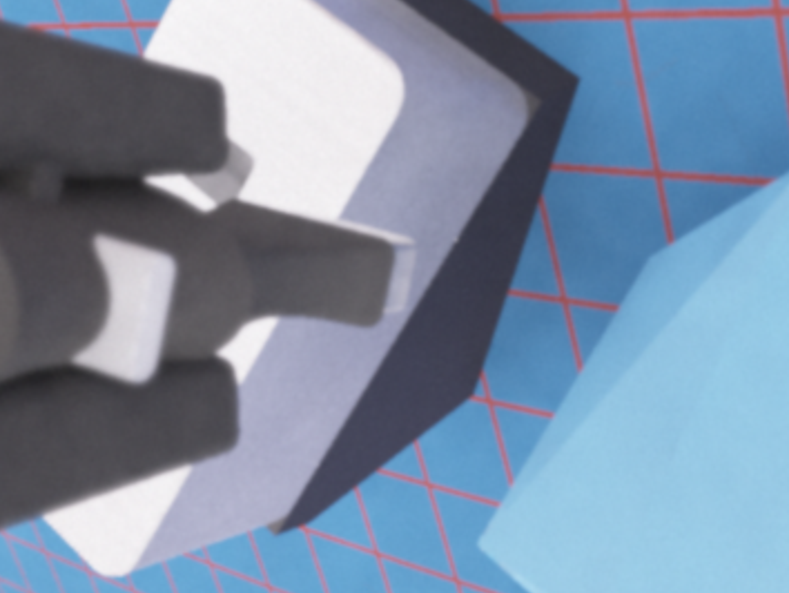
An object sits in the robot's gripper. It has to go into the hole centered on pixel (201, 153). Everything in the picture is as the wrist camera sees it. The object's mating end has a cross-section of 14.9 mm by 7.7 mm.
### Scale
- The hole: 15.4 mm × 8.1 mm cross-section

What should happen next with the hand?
Swing the object's rear end 4° away from the camera, pivoting on its tip. Roll it 21° clockwise, as seen from its rear end. Shift the object 12 mm up in the image and 31 mm away from the camera. Then guide it straight in.

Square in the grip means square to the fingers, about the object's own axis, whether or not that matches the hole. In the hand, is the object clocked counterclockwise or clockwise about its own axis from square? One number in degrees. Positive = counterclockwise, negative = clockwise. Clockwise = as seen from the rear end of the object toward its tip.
-16

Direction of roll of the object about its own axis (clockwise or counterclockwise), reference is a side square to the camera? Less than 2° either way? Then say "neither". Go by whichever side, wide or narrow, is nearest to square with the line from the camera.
Clockwise
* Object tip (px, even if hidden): (352, 259)
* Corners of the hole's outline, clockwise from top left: (175, 93), (259, 160), (228, 215), (146, 147)
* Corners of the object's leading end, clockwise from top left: (302, 211), (418, 241), (403, 309), (288, 276)
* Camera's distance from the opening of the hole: 17.8 cm
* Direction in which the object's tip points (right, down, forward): [0.34, -0.02, 0.94]
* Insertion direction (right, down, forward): [0.40, -0.03, 0.91]
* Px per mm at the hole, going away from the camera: 6.5
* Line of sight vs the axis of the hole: 38°
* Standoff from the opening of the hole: 15 mm
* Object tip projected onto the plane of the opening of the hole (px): (419, 256)
